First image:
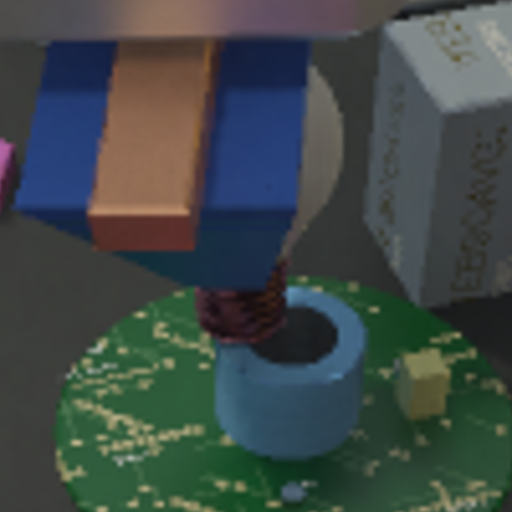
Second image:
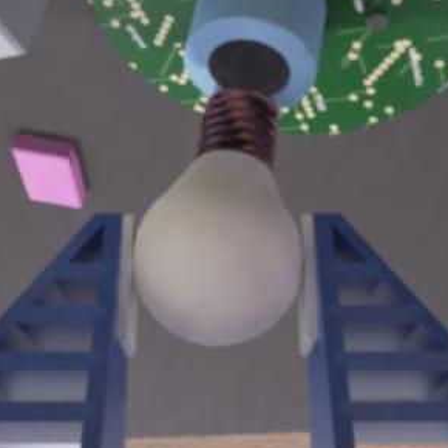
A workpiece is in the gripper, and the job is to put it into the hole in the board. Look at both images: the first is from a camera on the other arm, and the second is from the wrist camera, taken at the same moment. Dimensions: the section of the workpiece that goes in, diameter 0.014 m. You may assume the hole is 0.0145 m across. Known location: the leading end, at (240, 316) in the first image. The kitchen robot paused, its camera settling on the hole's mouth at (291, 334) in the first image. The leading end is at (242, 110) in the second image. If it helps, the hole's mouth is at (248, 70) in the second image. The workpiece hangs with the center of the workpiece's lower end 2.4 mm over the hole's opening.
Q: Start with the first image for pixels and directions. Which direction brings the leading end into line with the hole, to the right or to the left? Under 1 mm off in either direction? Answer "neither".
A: right
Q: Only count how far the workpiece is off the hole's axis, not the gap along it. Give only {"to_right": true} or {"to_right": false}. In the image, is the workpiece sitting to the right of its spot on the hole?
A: {"to_right": false}
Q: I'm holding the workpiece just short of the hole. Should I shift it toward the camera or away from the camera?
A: I should shift it toward the camera.
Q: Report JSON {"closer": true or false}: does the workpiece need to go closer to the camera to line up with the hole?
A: {"closer": true}
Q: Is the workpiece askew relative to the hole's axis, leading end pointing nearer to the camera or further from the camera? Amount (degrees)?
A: further, 2°
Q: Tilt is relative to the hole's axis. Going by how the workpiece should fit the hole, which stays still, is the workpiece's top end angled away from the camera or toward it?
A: The top end is angled 2 degrees toward the camera.
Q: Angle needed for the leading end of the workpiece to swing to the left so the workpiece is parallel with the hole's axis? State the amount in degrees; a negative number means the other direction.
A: 0
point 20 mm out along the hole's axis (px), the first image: (297, 225)
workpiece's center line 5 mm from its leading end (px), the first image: (240, 291)
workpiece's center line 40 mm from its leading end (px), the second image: (208, 314)
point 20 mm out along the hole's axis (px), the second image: (228, 165)
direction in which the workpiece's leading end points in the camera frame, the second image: [0.15, -0.88, 0.45]
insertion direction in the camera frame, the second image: [0.18, -0.87, 0.45]
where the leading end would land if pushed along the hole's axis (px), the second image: (244, 100)
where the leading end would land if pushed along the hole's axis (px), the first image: (239, 329)
